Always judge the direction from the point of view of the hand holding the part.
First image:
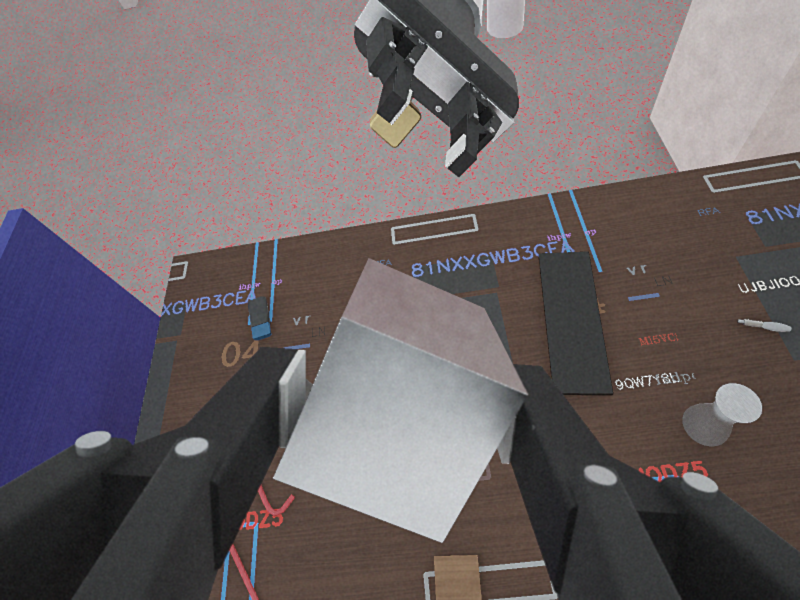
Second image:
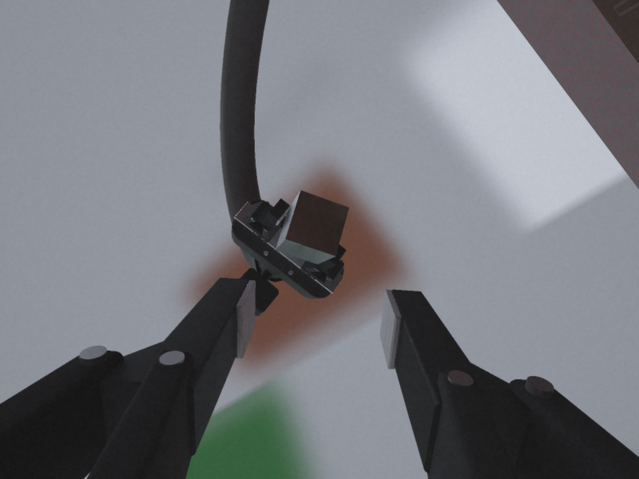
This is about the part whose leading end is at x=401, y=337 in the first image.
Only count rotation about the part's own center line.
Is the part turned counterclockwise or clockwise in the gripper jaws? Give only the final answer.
Clockwise
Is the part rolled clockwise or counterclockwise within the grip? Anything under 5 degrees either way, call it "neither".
Clockwise
